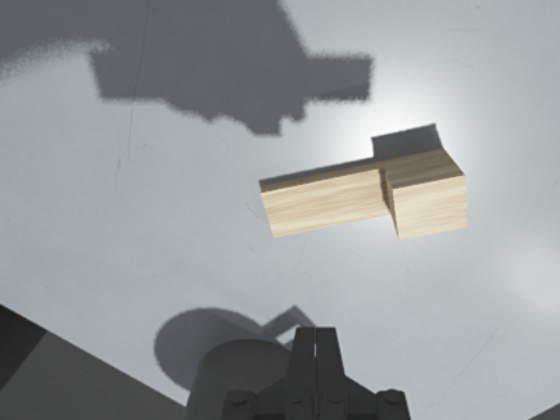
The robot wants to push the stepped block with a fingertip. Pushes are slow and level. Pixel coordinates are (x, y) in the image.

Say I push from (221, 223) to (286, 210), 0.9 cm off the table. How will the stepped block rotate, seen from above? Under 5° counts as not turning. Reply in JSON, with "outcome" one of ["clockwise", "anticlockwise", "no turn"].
{"outcome": "no turn"}
